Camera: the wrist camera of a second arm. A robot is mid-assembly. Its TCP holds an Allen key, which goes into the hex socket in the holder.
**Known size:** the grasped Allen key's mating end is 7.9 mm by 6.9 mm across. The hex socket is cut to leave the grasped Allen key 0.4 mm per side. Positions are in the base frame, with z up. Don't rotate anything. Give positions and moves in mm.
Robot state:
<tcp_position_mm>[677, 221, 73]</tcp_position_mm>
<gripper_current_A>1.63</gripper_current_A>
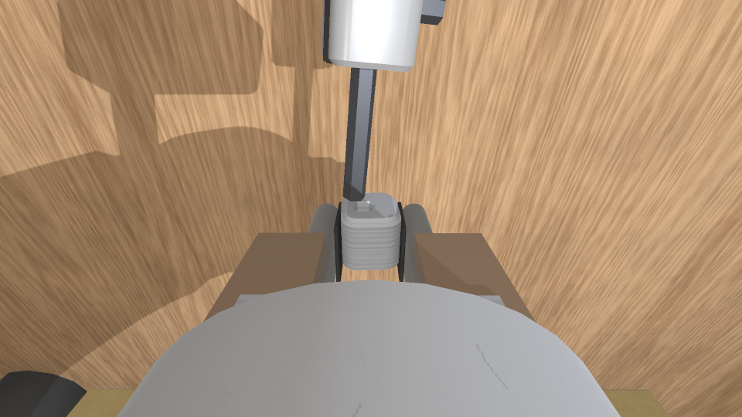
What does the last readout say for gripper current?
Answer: 1.63 A
